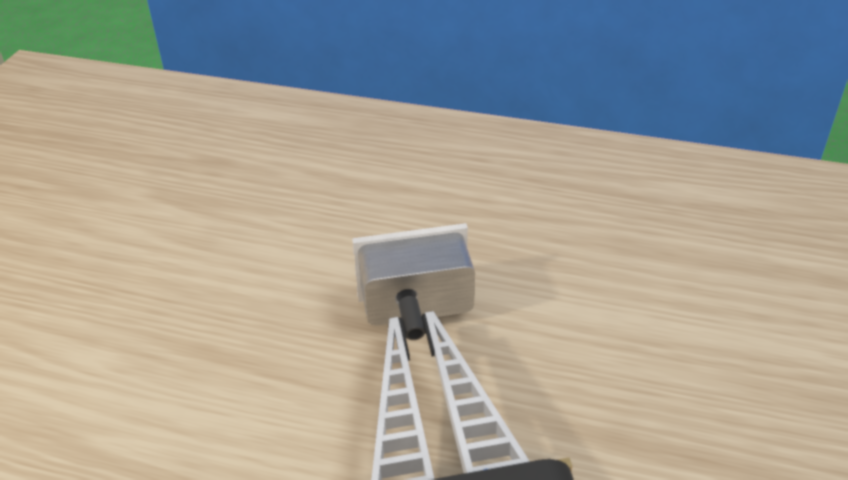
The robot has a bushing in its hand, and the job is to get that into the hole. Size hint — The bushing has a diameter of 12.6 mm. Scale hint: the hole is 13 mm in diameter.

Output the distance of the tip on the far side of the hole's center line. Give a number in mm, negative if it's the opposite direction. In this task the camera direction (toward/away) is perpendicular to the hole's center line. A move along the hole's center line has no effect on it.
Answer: -5
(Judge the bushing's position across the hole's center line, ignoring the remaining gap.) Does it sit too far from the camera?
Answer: No.
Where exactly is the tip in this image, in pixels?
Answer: (408, 303)
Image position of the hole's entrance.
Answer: (406, 297)
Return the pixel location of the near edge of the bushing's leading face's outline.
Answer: (406, 296)
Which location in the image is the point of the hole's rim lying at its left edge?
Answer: (396, 299)
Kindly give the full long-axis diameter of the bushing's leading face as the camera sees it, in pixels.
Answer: 20 px
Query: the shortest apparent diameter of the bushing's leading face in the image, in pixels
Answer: 14 px
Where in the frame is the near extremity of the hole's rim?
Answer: (404, 290)
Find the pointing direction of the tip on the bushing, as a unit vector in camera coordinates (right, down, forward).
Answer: [-0.18, -0.67, 0.72]
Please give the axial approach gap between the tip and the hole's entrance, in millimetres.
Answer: 10 mm
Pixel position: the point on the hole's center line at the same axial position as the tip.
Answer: (409, 308)
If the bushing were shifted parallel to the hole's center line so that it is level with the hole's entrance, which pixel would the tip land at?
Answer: (405, 292)
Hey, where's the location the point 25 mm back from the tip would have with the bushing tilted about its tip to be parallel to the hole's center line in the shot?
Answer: (415, 332)
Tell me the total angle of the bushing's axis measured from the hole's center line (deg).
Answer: 2°
